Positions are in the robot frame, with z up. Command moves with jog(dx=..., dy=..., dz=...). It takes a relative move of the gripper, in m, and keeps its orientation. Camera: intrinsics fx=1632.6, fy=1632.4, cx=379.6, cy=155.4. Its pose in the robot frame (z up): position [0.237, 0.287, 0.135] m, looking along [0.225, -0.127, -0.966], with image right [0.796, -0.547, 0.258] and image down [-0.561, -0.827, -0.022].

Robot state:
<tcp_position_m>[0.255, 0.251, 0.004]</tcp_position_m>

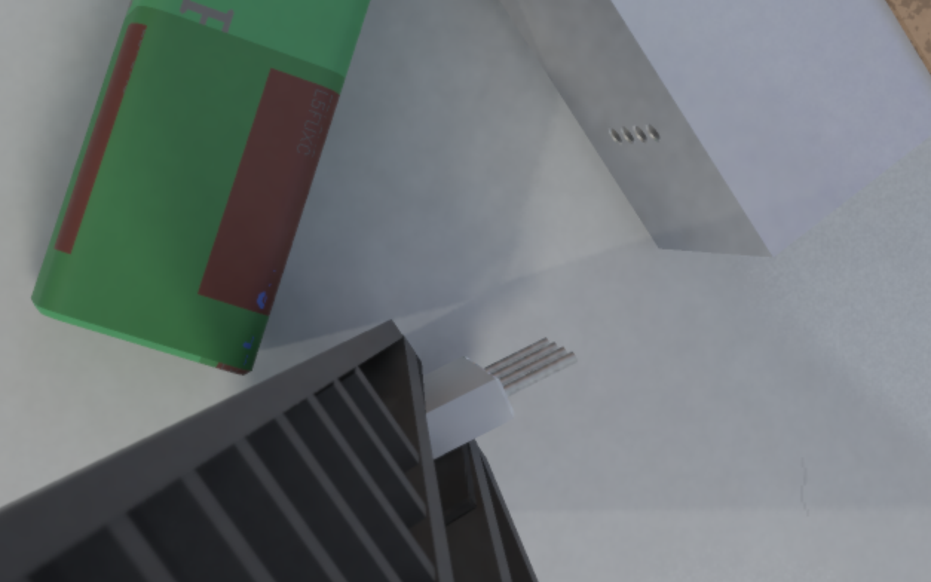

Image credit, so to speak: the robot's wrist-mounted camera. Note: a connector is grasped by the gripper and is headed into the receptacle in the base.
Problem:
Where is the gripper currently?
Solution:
[0.255, 0.251, 0.004]

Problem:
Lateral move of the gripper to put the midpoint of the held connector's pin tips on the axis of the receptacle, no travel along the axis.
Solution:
jog(dx=0.000, dy=0.011, dz=0.002)
